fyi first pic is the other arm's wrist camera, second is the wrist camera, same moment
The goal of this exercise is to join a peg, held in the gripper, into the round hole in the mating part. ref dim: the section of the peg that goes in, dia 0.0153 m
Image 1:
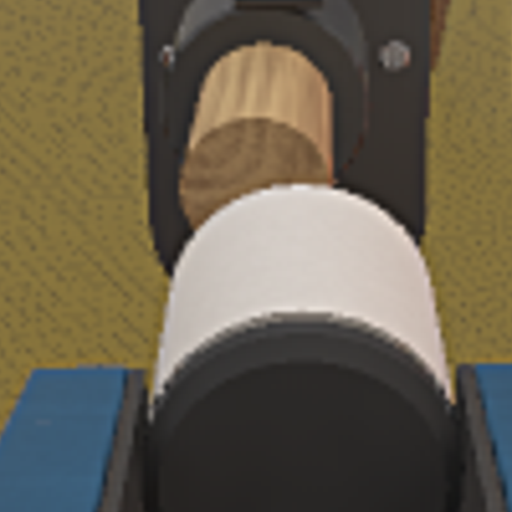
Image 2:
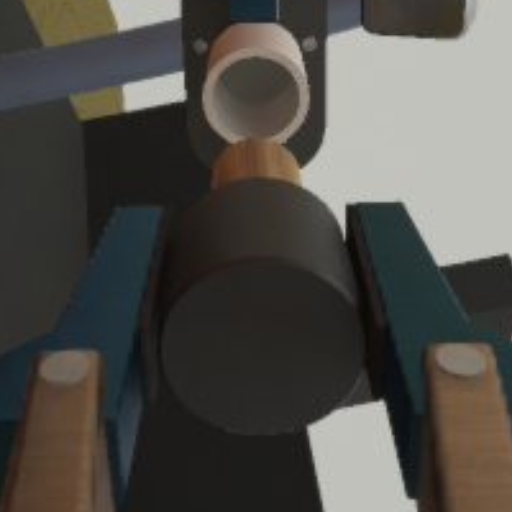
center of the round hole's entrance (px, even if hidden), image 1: x=301, y=308
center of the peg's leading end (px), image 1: x=255, y=189
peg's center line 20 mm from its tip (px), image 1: x=263, y=125
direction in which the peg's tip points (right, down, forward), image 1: [0.01, 0.39, -0.92]
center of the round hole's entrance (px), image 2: x=255, y=99
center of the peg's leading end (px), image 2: x=256, y=178
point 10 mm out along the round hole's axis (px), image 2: x=256, y=115
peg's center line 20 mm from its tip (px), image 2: x=258, y=233
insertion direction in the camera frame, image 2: [0.00, -0.35, 0.94]
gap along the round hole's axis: 29.2 mm
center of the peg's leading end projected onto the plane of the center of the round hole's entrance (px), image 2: x=255, y=119
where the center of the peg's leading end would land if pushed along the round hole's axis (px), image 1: x=247, y=311
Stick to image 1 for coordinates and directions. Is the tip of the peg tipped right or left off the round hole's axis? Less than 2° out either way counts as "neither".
neither
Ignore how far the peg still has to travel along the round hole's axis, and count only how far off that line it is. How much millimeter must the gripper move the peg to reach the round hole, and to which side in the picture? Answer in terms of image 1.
4.5 mm to the right
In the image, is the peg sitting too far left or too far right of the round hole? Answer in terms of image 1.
Left
